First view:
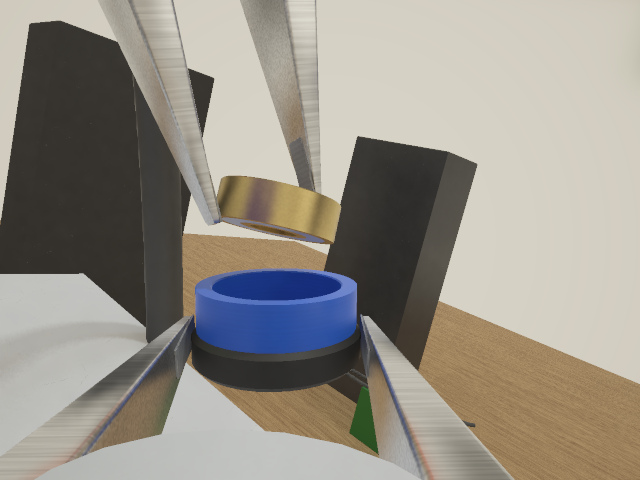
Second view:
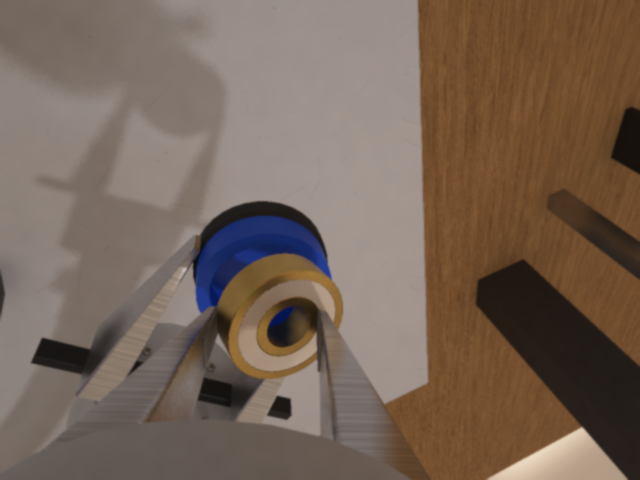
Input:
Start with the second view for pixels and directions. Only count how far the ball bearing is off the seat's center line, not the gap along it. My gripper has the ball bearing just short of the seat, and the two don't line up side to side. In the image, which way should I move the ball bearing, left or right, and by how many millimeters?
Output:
Left, 1.9 mm

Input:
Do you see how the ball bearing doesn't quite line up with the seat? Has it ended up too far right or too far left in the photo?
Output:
It's ended up too far right.

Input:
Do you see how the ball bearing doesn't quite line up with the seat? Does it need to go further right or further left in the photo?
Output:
It needs to go further left.

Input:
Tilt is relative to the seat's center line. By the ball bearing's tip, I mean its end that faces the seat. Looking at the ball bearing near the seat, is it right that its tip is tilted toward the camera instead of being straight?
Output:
No

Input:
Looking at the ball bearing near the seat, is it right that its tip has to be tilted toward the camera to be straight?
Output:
Yes

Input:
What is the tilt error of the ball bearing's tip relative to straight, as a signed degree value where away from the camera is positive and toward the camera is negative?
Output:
+3°

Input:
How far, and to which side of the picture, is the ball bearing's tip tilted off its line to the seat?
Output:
17° to the left

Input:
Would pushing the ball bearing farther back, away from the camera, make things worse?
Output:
No

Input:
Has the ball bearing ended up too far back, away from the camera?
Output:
No

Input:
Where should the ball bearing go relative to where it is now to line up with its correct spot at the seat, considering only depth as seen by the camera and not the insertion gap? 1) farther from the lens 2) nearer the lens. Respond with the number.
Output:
1
